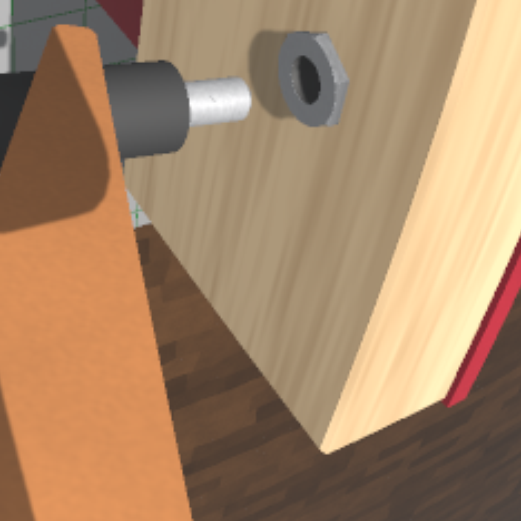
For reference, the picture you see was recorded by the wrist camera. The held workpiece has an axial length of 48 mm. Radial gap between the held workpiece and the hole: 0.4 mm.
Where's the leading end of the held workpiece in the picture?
[243, 97]
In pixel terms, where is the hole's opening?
[305, 79]
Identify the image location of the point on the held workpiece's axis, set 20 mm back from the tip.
[97, 114]
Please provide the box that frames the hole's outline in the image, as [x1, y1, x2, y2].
[291, 55, 320, 104]
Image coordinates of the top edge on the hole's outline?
[299, 55]
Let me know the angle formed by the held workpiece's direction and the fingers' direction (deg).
65°
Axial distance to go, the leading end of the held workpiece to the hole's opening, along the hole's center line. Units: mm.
8.1 mm
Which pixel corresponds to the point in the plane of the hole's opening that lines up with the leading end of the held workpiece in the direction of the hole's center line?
[296, 84]
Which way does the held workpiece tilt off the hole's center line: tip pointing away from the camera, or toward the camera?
Away
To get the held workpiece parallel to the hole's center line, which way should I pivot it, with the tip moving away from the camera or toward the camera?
Toward
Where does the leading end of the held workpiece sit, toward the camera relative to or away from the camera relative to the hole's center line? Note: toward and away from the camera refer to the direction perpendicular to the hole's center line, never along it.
Away
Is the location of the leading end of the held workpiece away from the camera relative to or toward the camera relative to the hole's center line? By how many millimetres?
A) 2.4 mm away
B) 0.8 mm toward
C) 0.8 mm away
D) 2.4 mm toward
A
